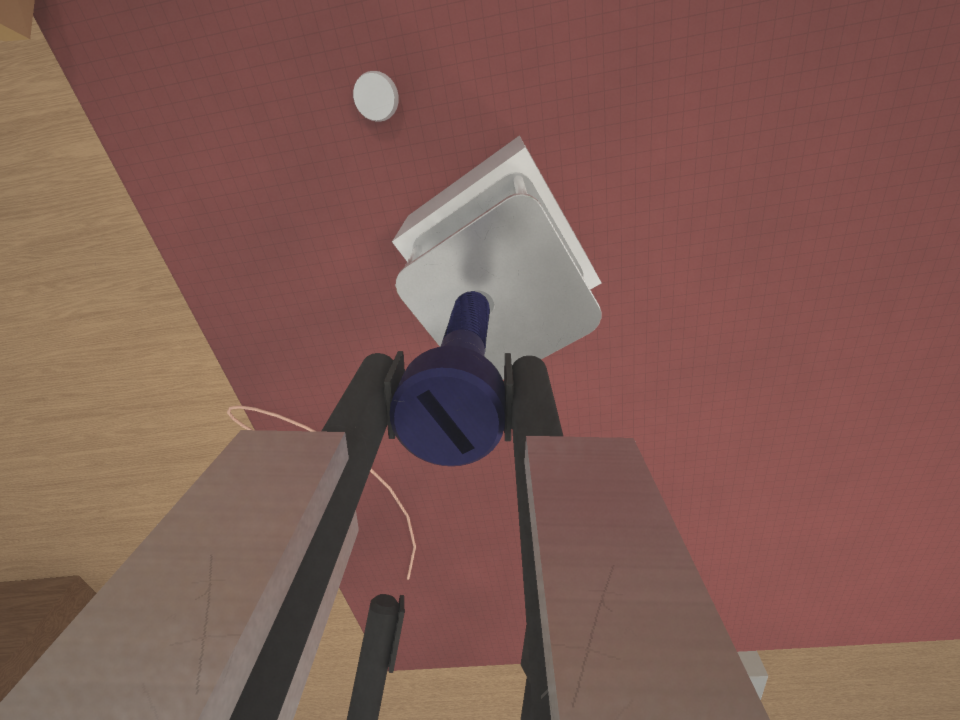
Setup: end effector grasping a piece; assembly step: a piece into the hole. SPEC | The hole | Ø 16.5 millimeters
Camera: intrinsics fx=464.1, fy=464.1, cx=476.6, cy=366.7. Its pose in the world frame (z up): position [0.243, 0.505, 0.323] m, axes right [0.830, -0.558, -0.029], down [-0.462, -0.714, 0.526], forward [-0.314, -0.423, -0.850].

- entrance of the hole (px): [477, 306]
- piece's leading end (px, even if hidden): [472, 308]
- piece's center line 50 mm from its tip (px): [461, 356]
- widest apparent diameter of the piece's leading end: 33 px
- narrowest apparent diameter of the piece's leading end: 31 px
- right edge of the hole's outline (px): [494, 307]
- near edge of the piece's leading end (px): [473, 291]
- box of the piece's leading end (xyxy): [455, 291, 488, 323]
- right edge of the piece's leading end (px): [488, 309]
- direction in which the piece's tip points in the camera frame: [0.06, -0.44, 0.90]
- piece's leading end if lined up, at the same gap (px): [476, 326]
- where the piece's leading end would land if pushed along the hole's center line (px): [473, 289]
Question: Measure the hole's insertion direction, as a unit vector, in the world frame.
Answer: [0.00, 0.00, -1.00]
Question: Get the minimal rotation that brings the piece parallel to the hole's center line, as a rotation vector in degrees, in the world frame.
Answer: [6, -1, 0]
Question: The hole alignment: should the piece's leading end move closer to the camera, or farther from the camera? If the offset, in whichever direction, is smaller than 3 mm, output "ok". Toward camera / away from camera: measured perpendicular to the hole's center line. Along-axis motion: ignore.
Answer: farther
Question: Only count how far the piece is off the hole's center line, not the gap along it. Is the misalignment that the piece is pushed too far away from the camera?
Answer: No
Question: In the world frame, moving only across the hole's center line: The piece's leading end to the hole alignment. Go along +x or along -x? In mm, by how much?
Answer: -x, 3.5 mm
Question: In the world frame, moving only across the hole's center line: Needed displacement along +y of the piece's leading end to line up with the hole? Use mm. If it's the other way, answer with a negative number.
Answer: -8.1
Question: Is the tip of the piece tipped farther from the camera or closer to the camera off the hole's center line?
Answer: farther
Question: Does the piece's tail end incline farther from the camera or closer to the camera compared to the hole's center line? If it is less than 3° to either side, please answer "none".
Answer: closer
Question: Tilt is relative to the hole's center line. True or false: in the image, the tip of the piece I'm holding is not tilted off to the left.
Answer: True
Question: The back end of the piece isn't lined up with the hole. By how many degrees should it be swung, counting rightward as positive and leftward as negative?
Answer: +2.4°
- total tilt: 5.9°
